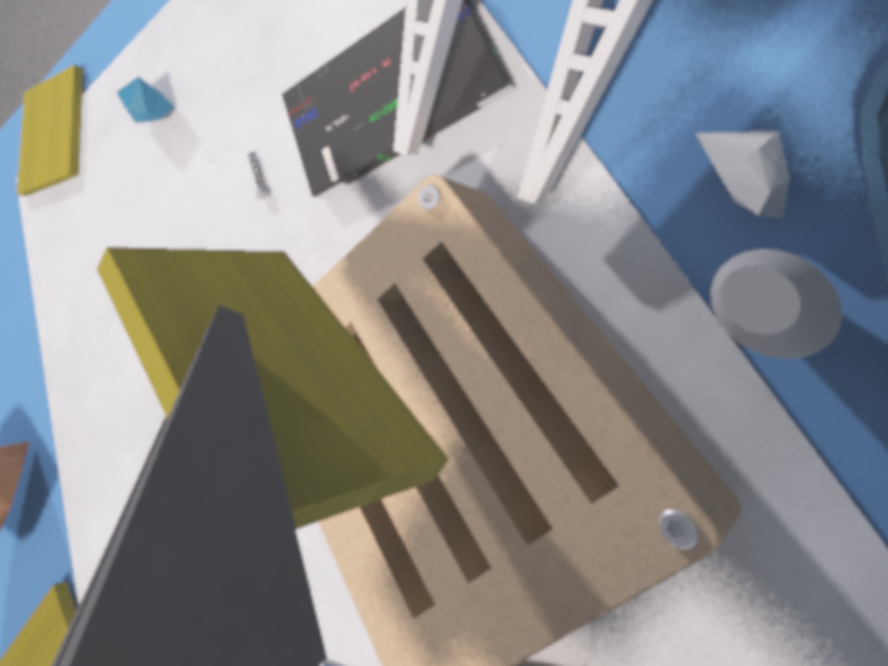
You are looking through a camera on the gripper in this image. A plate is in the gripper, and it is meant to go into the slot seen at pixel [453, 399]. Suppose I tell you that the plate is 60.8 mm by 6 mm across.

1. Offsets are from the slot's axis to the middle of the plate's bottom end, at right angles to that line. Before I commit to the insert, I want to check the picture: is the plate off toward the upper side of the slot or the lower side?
It's off toward the upper side in the picture.
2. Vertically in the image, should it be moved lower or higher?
Lower
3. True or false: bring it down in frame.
True
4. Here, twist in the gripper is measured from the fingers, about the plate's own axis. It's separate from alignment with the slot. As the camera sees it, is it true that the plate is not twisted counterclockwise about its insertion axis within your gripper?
Yes
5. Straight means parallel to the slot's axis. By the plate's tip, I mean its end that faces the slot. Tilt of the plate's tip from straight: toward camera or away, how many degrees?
Toward, 8°
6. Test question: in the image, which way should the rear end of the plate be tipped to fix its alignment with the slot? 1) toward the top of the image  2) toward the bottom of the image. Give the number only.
1
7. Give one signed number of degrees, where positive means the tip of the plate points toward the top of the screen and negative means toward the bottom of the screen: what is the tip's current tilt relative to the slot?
2
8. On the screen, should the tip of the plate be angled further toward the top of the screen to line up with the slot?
No
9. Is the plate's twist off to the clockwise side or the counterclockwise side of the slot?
counterclockwise
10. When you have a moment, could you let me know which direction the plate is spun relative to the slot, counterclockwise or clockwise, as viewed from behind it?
Counterclockwise
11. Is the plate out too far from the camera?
Yes
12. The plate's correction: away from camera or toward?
Toward the camera.
